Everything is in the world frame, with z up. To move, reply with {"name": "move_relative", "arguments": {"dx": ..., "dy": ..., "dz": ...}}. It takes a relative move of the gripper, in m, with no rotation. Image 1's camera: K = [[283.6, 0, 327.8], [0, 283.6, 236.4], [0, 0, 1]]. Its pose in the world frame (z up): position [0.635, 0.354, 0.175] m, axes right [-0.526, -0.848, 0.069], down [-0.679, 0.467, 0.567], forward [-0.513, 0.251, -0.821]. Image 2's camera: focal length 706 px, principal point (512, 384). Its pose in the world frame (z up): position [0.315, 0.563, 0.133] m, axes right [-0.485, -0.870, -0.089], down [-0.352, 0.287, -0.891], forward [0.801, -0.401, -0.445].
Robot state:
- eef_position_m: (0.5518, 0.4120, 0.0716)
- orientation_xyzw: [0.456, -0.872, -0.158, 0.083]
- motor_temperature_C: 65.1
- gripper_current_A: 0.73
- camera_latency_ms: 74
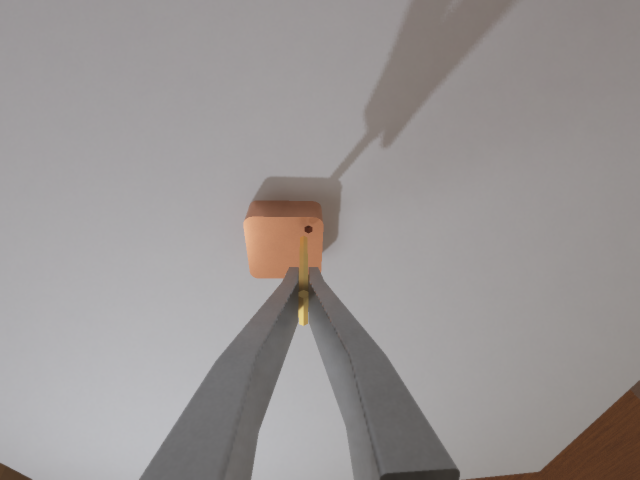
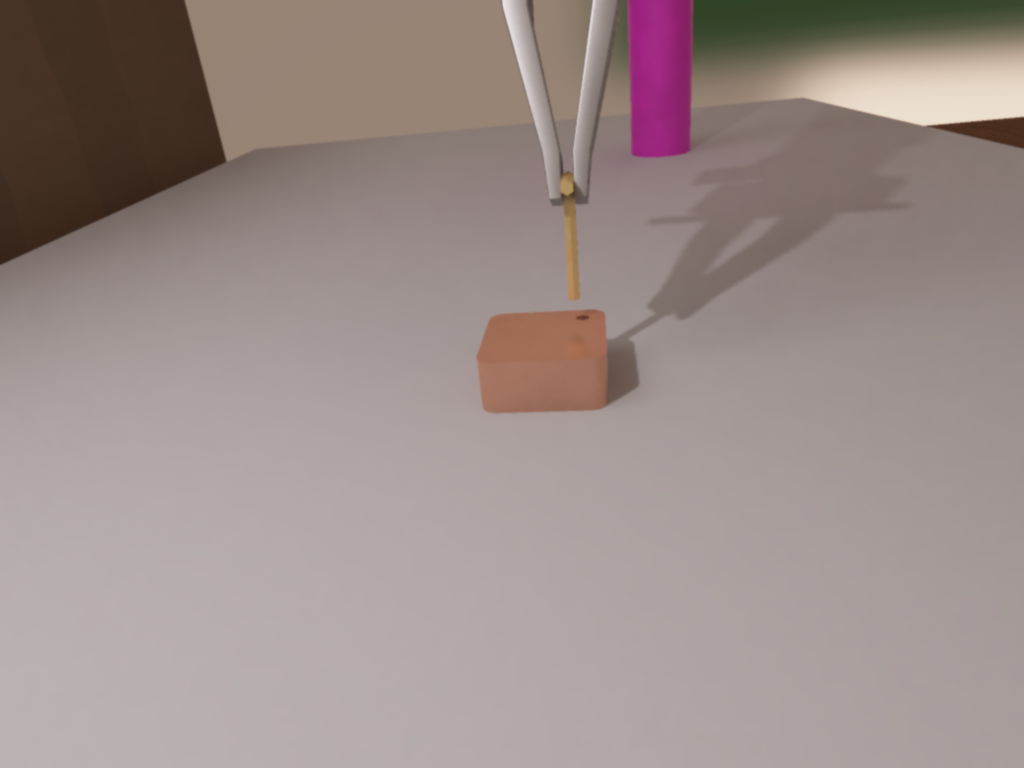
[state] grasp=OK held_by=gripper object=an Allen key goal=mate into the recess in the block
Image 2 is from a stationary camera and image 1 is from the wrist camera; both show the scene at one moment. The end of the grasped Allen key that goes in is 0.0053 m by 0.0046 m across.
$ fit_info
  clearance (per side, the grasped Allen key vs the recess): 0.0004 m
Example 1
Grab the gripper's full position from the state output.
(0.5518, 0.4120, 0.0716)
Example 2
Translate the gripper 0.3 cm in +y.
{"name": "move_relative", "arguments": {"dx": 0.0000, "dy": 0.0030, "dz": 0.0000}}
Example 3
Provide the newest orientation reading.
[0.456, -0.872, -0.158, 0.083]
